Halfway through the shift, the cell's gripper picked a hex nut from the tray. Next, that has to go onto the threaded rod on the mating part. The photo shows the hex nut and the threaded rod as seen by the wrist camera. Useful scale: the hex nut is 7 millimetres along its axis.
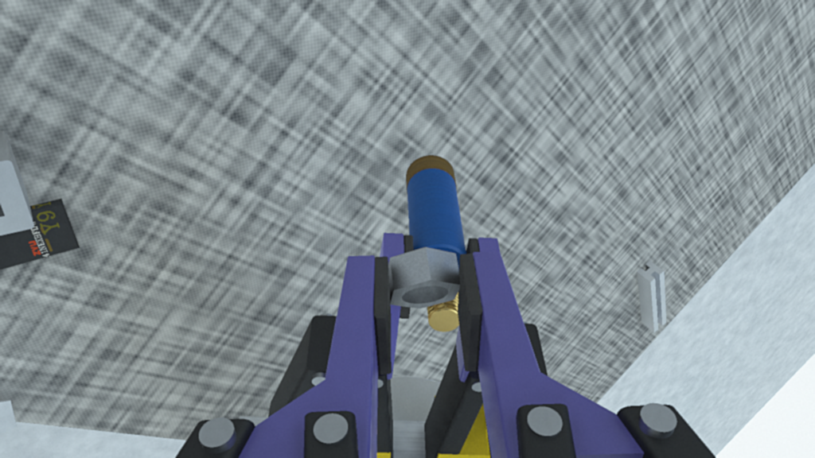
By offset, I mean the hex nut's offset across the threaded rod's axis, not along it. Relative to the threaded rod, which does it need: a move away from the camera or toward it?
away

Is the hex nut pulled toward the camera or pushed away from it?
pulled

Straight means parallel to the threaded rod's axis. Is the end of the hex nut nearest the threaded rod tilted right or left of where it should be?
left

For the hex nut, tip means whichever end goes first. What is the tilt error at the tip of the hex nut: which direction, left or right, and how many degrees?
Left, 3.8°

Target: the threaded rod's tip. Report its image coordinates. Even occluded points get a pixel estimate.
[444, 321]

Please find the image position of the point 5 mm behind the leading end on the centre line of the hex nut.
[423, 286]

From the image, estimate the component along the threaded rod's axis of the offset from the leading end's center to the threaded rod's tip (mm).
8.0 mm

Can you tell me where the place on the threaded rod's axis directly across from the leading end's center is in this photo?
[447, 347]

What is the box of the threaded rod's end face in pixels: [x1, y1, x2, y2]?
[428, 309, 461, 332]

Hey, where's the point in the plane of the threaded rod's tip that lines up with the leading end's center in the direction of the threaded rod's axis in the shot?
[418, 237]

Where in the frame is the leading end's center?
[420, 262]

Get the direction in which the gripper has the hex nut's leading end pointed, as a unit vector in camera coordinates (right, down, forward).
[-0.13, -0.89, 0.44]

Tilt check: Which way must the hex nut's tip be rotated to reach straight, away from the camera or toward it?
The tip must be rotated 25.4° away from the camera.
